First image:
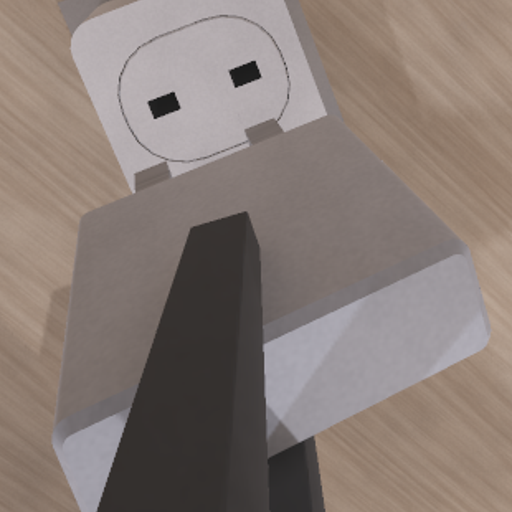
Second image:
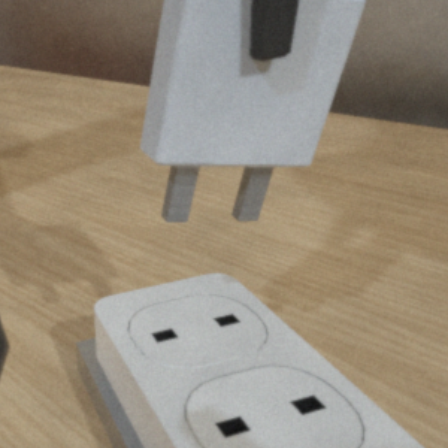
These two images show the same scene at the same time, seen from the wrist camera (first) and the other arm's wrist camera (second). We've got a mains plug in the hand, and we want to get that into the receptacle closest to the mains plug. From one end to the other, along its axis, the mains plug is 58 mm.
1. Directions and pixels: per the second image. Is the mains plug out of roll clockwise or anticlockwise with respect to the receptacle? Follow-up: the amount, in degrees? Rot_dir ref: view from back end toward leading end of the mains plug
3° clockwise
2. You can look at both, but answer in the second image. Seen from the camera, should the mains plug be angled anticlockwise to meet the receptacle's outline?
Yes
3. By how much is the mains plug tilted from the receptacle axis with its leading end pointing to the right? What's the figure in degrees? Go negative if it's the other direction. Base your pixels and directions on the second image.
-8
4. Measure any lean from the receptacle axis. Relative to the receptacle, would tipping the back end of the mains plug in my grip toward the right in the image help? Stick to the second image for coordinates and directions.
No
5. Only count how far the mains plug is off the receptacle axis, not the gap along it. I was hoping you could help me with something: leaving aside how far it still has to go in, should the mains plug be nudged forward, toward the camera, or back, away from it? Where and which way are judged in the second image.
forward
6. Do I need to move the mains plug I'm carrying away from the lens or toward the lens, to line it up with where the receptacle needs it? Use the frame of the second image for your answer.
I need to move it toward the lens.
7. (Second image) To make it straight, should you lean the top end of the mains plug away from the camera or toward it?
toward
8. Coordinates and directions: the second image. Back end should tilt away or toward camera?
toward
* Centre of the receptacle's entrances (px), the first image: (204, 89)
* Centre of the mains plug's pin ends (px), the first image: (208, 153)
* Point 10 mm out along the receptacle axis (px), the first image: (203, 103)
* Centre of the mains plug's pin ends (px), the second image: (209, 219)
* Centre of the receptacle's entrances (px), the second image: (196, 327)
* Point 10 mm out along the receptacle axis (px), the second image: (198, 302)
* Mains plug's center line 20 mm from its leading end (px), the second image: (226, 150)
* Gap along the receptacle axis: 37.9 mm
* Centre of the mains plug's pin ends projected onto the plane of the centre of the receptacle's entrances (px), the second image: (200, 326)
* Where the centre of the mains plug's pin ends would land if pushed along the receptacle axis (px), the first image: (210, 87)
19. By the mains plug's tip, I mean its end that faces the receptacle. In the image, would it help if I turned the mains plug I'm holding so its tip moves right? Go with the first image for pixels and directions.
Yes
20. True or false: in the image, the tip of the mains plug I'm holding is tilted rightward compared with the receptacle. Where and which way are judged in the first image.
False
